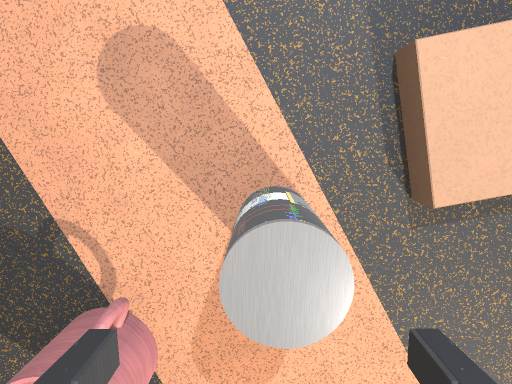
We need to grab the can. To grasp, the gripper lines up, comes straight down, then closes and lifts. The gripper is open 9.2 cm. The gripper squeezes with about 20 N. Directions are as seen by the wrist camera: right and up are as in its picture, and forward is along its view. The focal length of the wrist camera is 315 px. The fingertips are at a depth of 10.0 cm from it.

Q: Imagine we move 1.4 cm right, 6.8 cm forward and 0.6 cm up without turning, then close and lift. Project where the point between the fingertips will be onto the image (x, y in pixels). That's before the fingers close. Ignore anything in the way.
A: (286, 272)

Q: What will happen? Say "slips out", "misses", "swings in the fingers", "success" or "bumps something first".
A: success

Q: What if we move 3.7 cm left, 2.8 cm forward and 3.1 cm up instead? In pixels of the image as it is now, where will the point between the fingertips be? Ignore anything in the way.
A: (169, 236)

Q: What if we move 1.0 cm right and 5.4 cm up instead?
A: (294, 176)

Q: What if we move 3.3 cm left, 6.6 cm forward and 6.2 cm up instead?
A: (196, 167)
